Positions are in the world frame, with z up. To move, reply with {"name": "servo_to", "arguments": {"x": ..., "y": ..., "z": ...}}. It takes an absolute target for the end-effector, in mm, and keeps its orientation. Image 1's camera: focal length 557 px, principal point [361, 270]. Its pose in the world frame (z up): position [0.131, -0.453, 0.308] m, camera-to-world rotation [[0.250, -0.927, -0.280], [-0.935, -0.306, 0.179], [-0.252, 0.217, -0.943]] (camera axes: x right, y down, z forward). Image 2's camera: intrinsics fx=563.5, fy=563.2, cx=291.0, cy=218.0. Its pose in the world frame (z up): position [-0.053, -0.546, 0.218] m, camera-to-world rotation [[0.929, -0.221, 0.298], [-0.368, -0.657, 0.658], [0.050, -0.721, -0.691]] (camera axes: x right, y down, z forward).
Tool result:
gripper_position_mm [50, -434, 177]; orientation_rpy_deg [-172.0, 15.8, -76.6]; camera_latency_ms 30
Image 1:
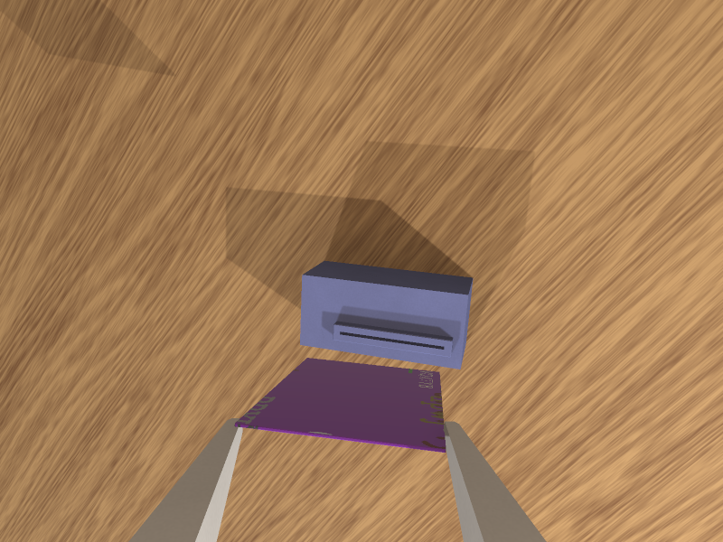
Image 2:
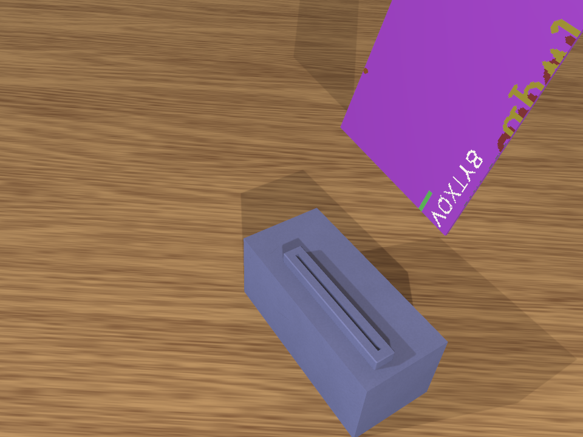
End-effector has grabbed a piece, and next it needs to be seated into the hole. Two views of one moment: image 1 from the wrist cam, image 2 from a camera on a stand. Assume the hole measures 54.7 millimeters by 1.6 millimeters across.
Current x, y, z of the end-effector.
[50, -434, 177]
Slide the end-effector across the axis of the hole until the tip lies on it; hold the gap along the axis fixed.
{"name": "servo_to", "arguments": {"x": 38, "y": -432, "z": 177}}
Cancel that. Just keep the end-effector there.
{"name": "servo_to", "arguments": {"x": 50, "y": -434, "z": 177}}
